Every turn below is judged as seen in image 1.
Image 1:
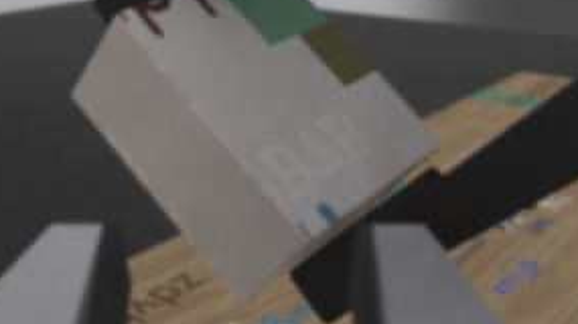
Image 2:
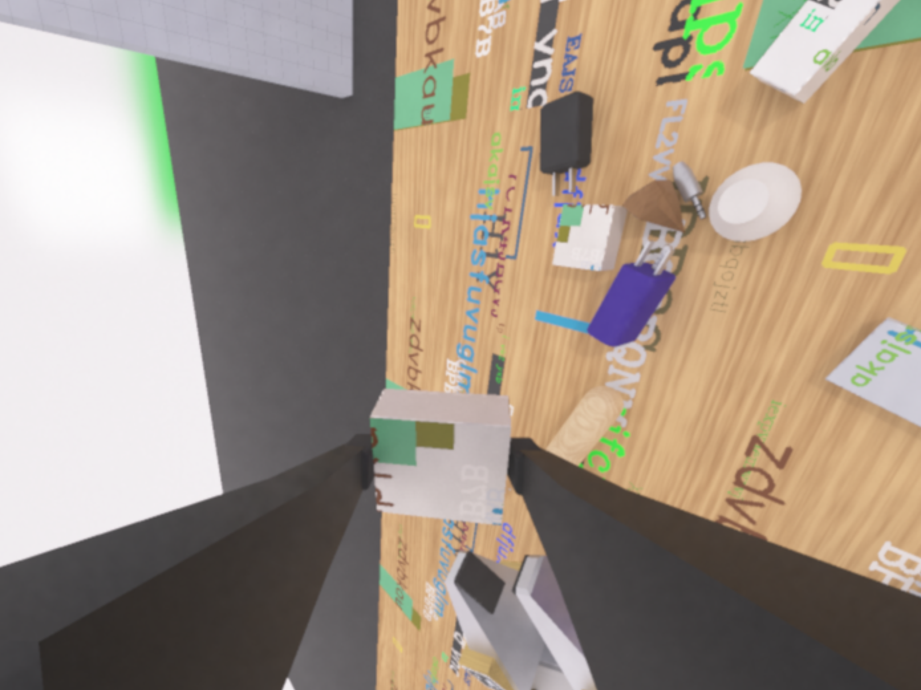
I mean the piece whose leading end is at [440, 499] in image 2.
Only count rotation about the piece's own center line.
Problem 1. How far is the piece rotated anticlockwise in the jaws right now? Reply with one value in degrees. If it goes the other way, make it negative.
6

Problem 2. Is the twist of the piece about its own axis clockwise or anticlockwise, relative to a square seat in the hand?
anticlockwise
